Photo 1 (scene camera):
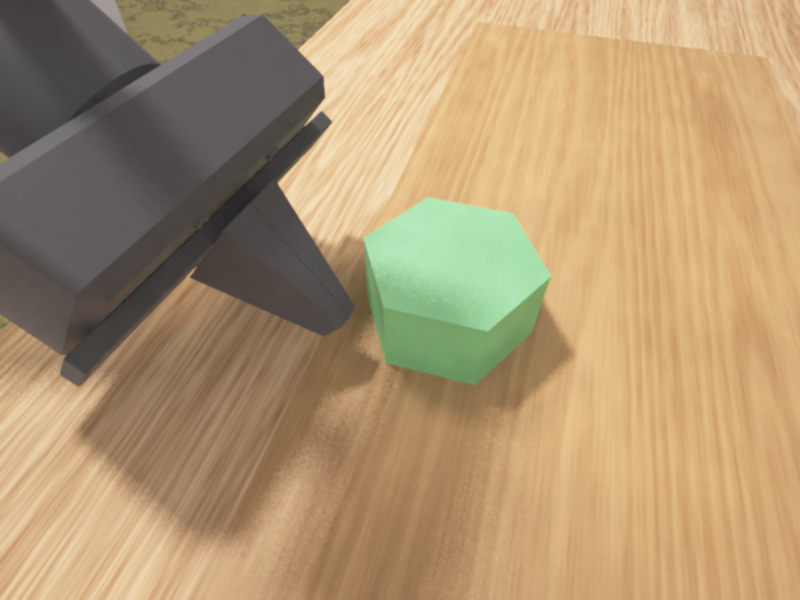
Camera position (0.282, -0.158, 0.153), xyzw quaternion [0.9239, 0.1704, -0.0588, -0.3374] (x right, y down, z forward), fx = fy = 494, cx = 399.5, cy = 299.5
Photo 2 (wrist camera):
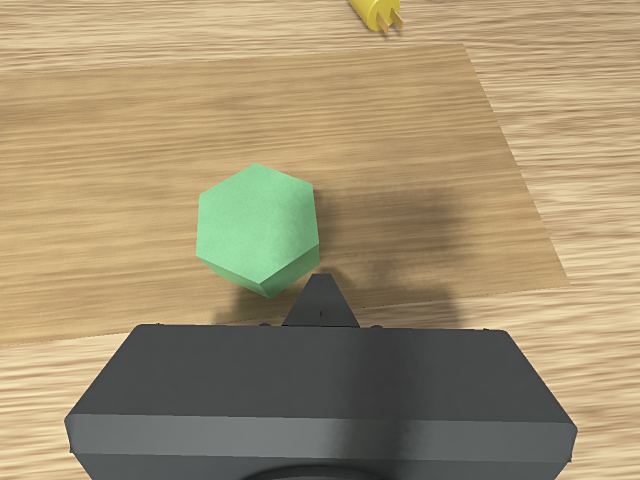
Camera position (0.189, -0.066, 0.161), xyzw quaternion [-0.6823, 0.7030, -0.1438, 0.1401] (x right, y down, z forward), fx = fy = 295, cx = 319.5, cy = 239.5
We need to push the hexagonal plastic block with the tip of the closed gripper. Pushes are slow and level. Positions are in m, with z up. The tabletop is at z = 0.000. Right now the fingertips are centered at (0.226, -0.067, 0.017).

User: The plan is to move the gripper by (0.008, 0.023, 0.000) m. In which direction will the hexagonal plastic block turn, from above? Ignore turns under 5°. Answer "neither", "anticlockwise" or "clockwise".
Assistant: clockwise
